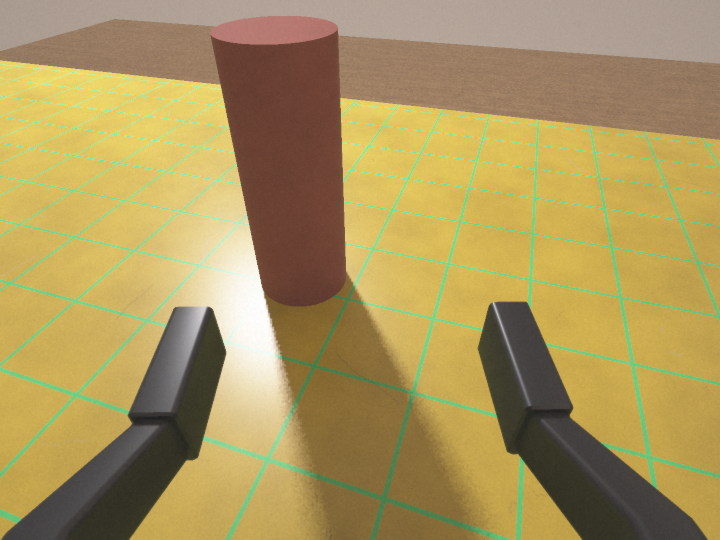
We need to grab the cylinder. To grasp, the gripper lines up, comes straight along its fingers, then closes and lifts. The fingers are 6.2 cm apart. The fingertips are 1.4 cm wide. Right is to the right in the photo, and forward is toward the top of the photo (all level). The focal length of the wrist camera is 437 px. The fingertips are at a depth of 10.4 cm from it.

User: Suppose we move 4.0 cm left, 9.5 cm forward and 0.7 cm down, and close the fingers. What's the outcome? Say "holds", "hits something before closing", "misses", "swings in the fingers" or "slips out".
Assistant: hits something before closing

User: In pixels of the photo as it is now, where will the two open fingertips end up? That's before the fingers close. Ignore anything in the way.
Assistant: (182, 168) and (332, 166)

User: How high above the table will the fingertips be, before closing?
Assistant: 6.3 cm
